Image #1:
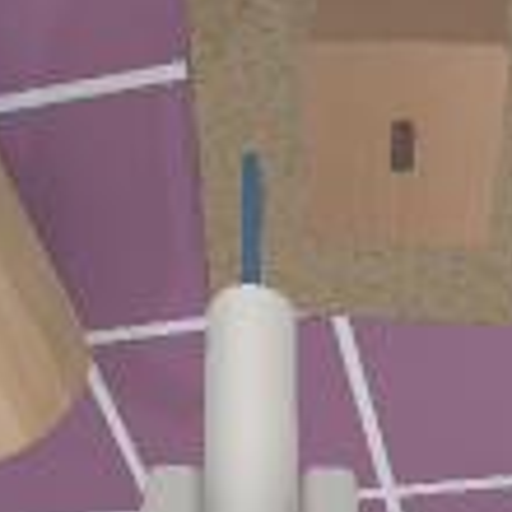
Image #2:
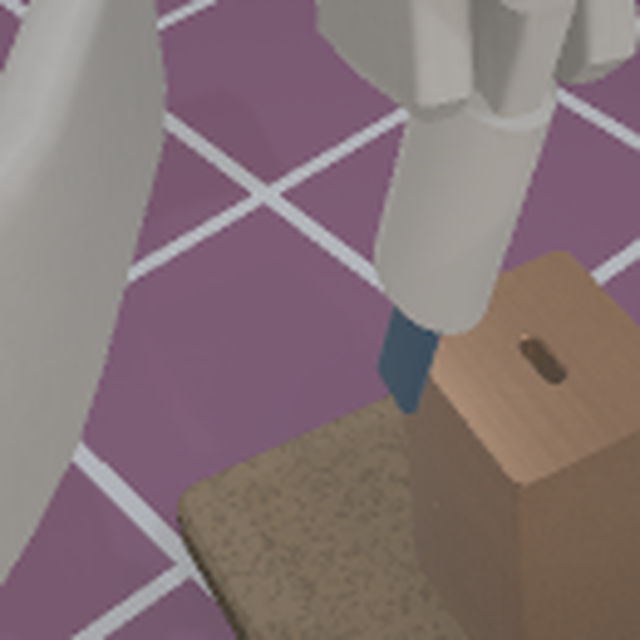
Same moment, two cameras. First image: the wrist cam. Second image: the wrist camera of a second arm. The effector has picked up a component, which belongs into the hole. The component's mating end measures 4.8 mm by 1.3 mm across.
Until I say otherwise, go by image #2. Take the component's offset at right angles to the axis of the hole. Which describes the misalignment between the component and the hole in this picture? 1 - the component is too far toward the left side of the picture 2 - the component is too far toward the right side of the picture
1
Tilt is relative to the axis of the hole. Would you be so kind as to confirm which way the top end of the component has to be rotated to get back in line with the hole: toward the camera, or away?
Away
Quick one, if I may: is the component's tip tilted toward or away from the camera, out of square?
Away
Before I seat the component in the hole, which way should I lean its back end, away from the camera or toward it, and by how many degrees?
Away from the camera, by 12.7 degrees.
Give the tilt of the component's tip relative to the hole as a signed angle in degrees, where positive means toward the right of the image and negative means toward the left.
-12.4°
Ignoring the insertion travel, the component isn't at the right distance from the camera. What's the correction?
Move it farther from the camera.
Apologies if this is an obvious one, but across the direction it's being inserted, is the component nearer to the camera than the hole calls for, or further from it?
nearer
